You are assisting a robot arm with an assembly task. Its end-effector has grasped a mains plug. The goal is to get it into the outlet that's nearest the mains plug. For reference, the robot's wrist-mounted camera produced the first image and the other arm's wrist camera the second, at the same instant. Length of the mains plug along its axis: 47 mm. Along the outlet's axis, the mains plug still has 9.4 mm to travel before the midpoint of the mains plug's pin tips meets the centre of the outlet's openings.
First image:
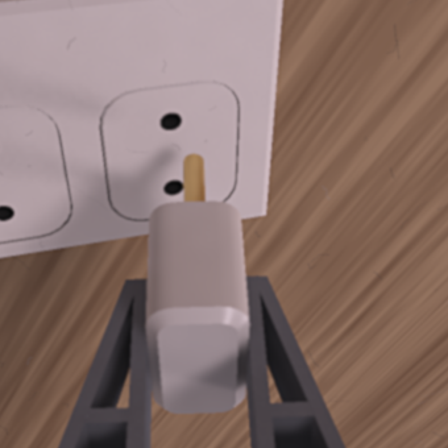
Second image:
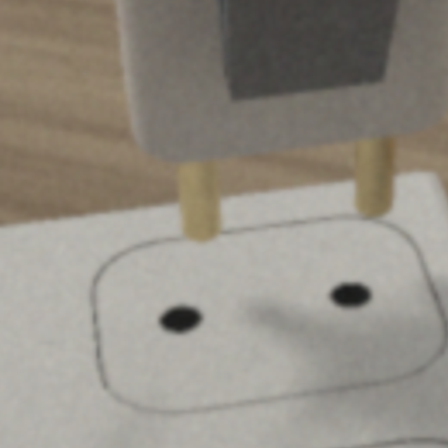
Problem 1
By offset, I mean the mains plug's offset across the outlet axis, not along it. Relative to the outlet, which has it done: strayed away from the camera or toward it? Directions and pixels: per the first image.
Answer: away

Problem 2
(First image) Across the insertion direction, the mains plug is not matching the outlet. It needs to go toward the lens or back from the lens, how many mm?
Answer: Toward the lens, 3.9 mm.

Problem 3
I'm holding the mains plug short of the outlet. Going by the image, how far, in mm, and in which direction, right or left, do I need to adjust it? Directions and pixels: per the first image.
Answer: 2.2 mm, left

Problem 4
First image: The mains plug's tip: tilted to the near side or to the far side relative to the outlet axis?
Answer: Far side

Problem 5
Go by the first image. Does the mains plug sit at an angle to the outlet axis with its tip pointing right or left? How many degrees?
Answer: Right, 11 deg

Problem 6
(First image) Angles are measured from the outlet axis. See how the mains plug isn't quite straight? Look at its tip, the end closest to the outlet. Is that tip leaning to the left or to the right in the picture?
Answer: Right
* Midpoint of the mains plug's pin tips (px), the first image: x=194, y=193
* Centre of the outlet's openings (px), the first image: x=172, y=156
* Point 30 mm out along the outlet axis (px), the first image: x=201, y=252
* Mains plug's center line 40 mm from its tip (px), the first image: x=198, y=341
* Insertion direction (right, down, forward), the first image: [-0.24, -0.72, 0.65]
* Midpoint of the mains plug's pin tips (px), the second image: x=288, y=218
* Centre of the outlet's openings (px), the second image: x=266, y=307
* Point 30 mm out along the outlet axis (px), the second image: x=251, y=74
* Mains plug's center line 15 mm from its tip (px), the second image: x=286, y=119
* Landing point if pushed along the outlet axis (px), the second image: x=292, y=286
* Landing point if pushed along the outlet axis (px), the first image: x=185, y=165

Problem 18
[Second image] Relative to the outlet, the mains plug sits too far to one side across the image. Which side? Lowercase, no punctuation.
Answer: right

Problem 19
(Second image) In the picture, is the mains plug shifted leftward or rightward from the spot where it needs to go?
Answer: It's shifted rightward.
